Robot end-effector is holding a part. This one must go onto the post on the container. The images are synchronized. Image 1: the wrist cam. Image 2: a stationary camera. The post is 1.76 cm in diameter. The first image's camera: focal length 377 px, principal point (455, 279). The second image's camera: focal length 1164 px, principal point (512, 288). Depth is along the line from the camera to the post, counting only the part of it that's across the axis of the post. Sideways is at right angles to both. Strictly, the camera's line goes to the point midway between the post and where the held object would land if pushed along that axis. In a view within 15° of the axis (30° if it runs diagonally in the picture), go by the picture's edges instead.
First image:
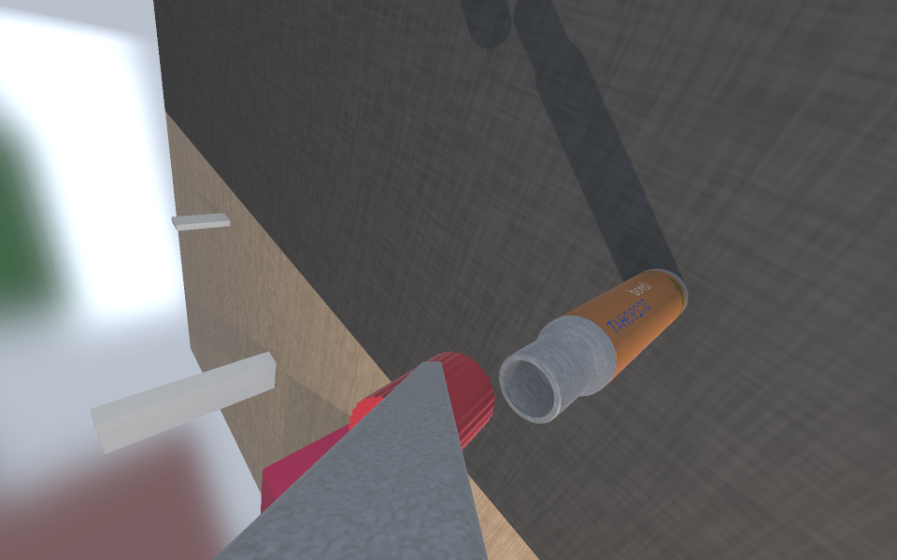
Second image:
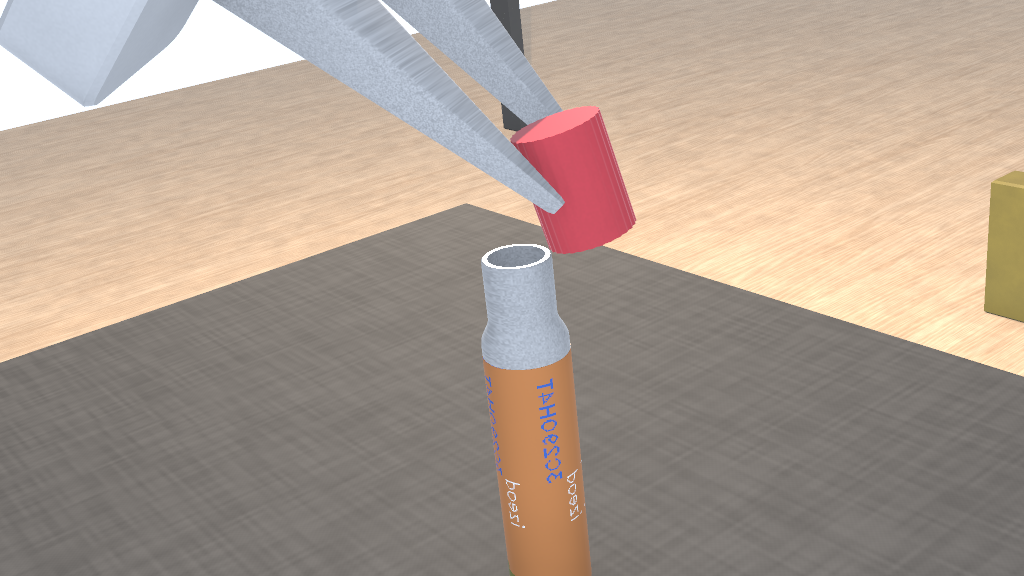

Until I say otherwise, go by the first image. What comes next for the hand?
Tilt the part's rear end 6° up in the image and 13° away from the camera, pivoting on its leading end. Shift the part 8.8 mm down in the image and 17.1 mm toward the camera. Then guide it straight on.
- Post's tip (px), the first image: (527, 389)
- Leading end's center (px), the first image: (457, 391)
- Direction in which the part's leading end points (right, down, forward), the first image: [0.51, -0.16, 0.85]
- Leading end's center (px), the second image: (592, 233)
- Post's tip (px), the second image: (516, 256)
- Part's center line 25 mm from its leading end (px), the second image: (559, 137)
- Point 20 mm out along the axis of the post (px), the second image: (507, 178)
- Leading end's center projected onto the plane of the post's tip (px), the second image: (594, 252)
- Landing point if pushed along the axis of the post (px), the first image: (470, 383)
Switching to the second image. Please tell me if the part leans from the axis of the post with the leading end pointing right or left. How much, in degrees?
Right, 14°
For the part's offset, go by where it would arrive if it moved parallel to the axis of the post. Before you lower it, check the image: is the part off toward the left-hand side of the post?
No
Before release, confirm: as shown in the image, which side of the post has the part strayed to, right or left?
Right
